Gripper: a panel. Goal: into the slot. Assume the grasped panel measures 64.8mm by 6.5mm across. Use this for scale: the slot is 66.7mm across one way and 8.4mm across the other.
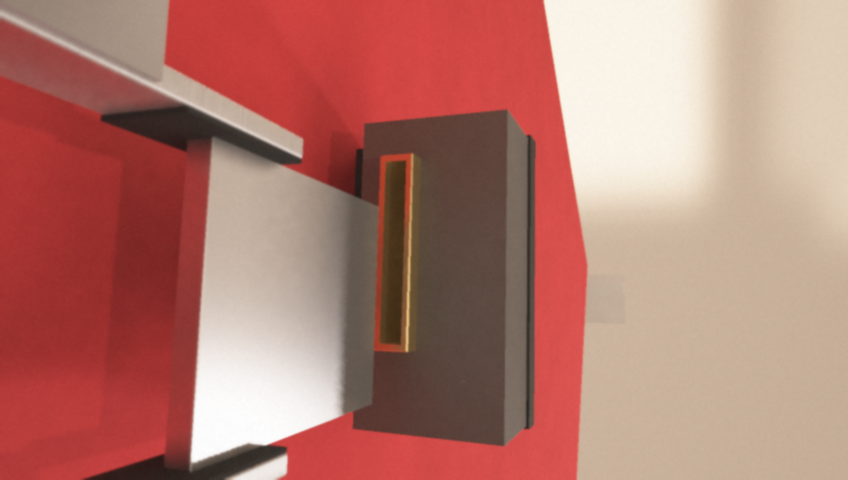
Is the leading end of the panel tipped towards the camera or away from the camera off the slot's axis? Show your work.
If it were straight, the panel would be seen about 27° from end-on
It's seen about 24° from end-on
Its tail end leans 27 - 24 = 3° towards the camera, so its leading end points away from the camera
Answer: away
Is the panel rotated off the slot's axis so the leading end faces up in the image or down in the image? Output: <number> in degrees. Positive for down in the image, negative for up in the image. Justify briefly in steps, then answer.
Leading end at (366, 303)
50 mm back along its center line: (284, 301)
If it were straight, that would be at (277, 301)
The difference has a component of 0.9 px up in the image
At about 4.0 px/mm, that's 0.9 / 4.0 = 0.2 mm
Its tail end leans asin(0.2 / 50) = 0° that way
Answer: 0
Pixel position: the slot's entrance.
(393, 250)
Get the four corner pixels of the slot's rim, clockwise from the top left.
(385, 161), (406, 160), (401, 344), (379, 343)
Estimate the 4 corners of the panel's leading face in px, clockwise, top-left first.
(361, 207), (379, 206), (372, 404), (354, 402)
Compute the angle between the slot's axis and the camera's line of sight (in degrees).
25°
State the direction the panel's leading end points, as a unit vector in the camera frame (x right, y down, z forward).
[0.32, 0.11, 0.94]
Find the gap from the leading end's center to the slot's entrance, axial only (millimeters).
16.6 mm
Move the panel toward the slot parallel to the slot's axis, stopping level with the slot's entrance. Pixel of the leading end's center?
(387, 303)
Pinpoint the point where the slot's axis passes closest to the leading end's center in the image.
(372, 246)
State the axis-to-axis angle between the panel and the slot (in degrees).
2°
